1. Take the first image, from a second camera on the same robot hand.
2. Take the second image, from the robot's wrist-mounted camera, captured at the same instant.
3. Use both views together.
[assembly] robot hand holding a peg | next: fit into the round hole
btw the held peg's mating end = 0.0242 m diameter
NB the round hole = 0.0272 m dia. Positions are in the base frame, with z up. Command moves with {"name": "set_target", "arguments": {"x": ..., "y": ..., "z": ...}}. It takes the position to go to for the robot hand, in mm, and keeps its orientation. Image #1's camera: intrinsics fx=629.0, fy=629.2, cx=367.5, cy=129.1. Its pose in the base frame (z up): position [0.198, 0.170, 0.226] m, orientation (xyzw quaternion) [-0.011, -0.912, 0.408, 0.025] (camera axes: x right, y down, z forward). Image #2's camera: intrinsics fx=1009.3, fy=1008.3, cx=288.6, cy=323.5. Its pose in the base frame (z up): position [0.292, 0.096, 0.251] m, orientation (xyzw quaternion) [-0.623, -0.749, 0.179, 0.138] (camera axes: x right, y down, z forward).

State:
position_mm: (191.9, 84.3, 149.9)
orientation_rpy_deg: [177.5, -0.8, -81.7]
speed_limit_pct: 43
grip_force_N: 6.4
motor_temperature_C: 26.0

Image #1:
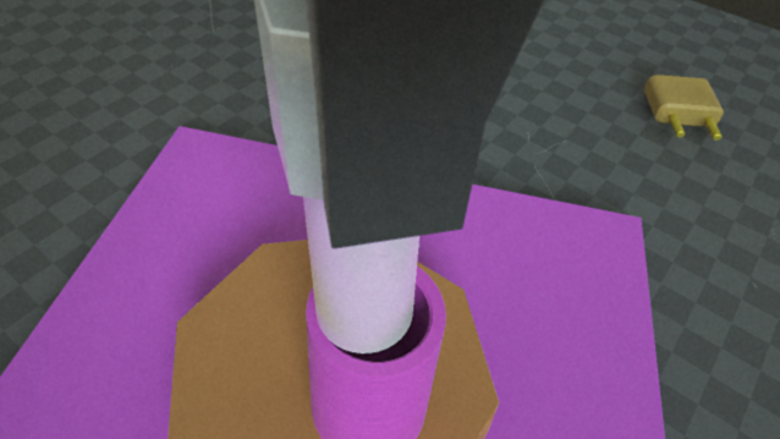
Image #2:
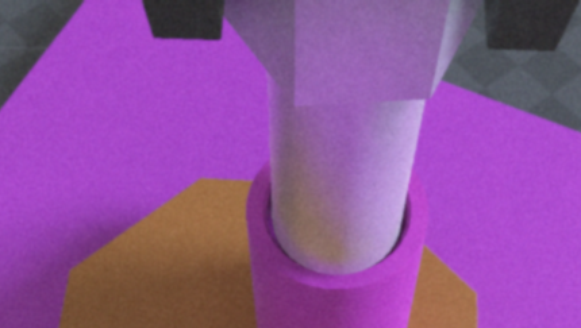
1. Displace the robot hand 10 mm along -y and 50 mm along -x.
{"name": "set_target", "arguments": {"x": 141.9, "y": 74.3, "z": 149.9}}

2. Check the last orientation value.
[177.5, -0.8, -81.7]
